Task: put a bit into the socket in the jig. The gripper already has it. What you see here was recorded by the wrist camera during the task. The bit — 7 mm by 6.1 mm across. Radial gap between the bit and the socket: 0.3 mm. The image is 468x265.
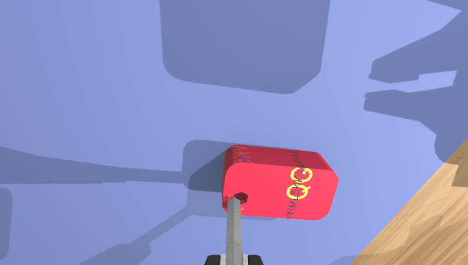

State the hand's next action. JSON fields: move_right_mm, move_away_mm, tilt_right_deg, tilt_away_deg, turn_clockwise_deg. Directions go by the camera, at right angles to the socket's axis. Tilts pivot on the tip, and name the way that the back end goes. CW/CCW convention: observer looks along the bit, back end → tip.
{"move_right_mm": 3.4, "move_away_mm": -1.9, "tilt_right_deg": 4, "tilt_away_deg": 1, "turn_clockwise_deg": 8}
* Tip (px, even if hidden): (234, 203)
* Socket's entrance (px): (240, 198)
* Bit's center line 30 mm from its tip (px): (234, 250)

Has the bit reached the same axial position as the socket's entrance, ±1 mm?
Yes
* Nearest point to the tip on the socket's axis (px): (240, 198)
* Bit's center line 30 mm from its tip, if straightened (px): (238, 250)
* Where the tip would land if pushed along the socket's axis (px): (233, 202)
